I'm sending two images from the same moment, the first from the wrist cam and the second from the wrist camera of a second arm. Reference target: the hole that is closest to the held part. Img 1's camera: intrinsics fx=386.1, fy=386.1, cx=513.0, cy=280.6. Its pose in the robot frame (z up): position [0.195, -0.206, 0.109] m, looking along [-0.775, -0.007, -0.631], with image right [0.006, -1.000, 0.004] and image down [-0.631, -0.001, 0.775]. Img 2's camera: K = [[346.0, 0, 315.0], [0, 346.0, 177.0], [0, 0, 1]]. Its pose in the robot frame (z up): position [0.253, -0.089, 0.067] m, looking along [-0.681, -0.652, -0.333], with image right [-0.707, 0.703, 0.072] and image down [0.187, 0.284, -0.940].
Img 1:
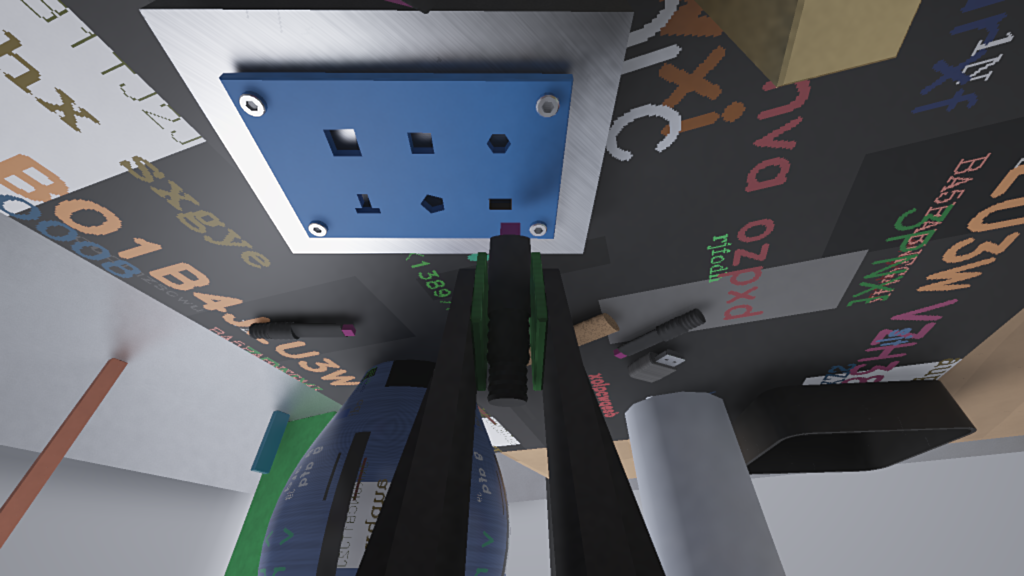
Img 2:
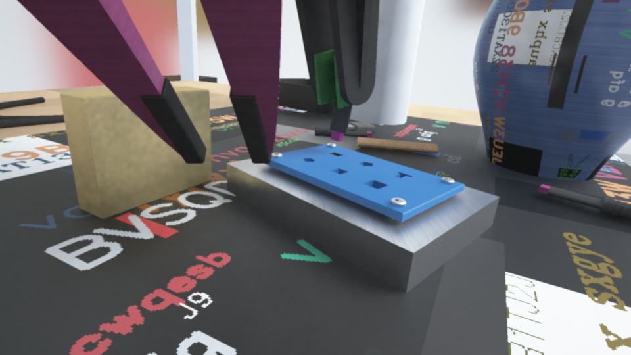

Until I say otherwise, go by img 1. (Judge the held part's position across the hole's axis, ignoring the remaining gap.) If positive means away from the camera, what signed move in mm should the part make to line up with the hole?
-2.7 mm
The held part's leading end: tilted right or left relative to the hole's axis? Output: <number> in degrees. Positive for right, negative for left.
0.5
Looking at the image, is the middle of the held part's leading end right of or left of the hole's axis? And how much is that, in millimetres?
right, 3.0 mm
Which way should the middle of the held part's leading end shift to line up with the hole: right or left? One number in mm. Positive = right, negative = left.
-3.0
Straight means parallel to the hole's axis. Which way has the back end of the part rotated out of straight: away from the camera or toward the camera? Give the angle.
Away from the camera, 7.6°
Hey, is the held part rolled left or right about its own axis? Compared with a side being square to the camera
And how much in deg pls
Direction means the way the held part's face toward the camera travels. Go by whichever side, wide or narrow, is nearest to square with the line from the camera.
left, 0.7°
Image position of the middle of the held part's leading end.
(510, 225)
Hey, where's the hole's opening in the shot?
(500, 204)
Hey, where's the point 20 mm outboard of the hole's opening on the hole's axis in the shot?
(499, 253)
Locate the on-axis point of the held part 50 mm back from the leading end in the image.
(507, 399)
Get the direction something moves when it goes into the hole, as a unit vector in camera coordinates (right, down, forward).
[0.00, -0.78, 0.63]
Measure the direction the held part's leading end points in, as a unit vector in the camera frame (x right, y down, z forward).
[0.01, -0.85, 0.52]
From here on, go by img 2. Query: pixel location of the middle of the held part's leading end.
(336, 140)
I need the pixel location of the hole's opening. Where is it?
(335, 154)
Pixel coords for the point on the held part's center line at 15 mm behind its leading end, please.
(341, 112)
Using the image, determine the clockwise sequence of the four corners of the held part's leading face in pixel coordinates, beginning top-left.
(330, 139), (334, 139), (342, 141), (338, 141)
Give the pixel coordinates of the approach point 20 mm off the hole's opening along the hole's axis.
(339, 116)
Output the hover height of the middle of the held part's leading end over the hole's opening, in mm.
6.3 mm
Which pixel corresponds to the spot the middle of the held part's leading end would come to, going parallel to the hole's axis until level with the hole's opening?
(335, 152)
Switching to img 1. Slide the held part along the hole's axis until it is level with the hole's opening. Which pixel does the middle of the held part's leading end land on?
(510, 211)
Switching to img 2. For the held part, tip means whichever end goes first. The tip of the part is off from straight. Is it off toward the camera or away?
toward
